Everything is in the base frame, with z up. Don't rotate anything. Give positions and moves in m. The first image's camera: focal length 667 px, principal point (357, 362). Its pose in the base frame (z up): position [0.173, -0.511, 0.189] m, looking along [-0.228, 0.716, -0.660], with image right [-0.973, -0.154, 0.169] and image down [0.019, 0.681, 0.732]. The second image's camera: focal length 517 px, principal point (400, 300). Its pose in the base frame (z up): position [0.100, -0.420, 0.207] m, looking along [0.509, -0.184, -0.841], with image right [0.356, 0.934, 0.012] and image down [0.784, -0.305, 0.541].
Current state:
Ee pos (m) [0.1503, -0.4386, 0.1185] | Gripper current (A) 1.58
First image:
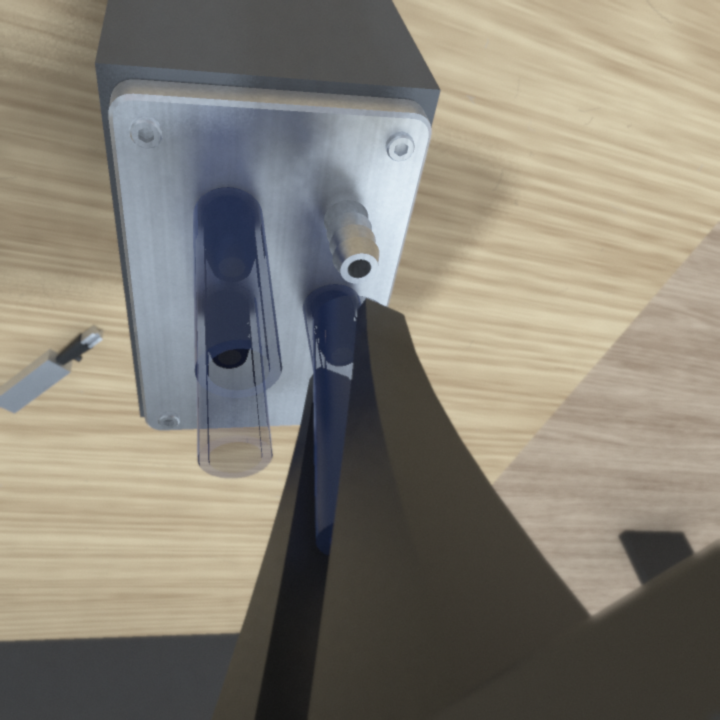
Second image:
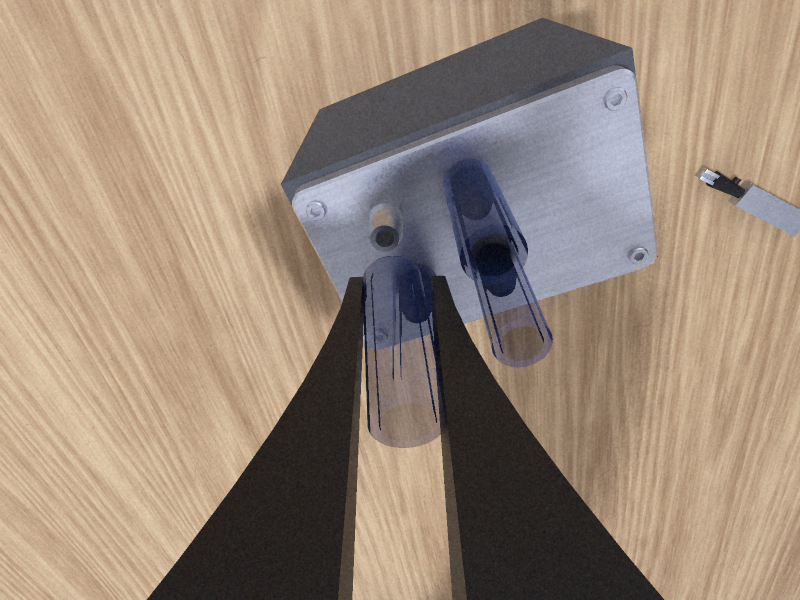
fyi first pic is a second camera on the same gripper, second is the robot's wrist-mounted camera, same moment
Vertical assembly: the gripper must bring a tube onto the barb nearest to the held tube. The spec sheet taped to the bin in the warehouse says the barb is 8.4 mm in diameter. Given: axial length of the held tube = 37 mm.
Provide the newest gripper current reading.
1.58 A
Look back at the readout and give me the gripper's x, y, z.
[0.1503, -0.4386, 0.1185]
